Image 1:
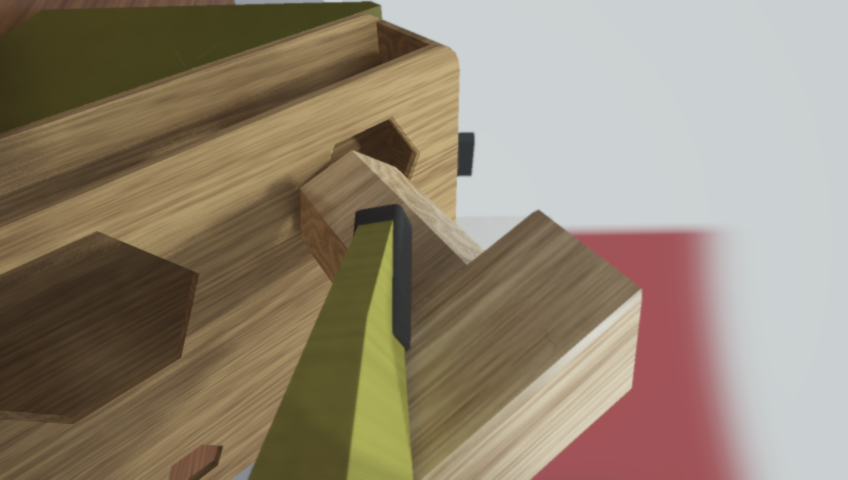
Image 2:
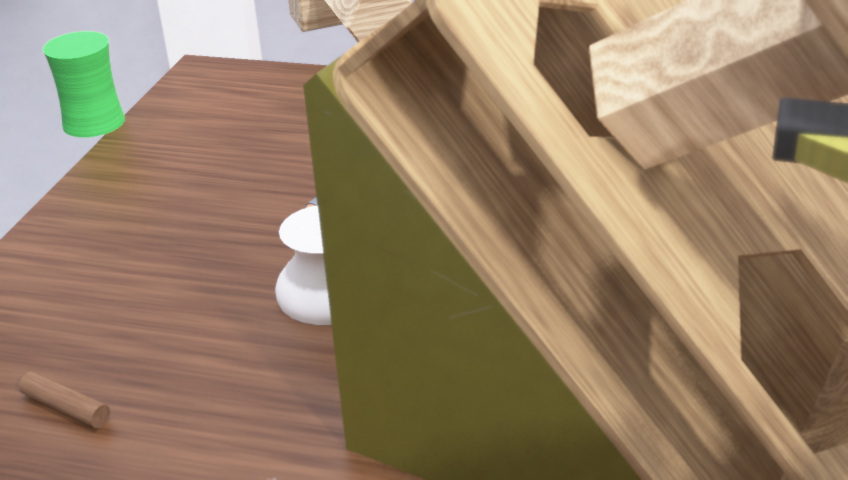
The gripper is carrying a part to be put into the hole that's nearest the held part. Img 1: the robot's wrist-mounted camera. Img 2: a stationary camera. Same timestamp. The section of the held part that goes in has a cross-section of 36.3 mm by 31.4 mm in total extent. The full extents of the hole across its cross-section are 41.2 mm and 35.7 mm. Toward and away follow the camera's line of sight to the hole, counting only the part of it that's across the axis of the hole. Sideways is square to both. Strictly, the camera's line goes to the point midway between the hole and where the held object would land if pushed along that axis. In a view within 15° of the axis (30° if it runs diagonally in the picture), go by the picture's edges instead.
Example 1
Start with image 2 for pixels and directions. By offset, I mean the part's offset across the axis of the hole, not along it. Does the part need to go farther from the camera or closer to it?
Closer to the camera, by 1.7 mm.
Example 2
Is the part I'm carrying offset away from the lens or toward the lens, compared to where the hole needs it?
It's offset away from the lens.
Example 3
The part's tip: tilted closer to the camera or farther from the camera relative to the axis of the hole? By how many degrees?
Closer, 1°
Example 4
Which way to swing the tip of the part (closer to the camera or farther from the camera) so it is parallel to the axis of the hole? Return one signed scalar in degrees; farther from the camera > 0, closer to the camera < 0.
+1
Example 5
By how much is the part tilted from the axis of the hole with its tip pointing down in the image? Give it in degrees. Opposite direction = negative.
-9
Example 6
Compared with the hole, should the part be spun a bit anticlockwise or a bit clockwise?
clockwise
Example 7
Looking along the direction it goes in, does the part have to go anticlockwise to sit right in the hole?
No
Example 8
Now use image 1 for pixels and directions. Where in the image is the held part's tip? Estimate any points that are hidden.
(347,200)
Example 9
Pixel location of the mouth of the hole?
(370,180)
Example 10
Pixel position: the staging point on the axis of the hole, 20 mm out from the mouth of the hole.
(412,209)
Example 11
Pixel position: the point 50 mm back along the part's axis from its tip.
(440,307)
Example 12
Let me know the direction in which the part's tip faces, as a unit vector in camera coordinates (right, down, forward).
[-0.55, -0.57, 0.61]
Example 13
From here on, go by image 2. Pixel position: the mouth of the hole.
(594,68)
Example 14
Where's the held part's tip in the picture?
(631,99)
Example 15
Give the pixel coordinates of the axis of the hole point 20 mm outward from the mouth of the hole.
(656,25)
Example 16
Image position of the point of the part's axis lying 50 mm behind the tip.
(823,19)
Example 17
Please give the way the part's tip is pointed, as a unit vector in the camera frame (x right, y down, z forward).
[-0.69, 0.26, 0.67]
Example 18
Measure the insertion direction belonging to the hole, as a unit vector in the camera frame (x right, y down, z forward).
[-0.60, 0.38, 0.70]
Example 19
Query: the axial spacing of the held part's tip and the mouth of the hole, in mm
2.6 mm
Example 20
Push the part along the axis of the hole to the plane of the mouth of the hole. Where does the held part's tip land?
(623,104)
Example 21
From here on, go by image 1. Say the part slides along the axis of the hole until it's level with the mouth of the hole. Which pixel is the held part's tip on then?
(342,196)
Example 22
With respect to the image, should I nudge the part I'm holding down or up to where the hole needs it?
up
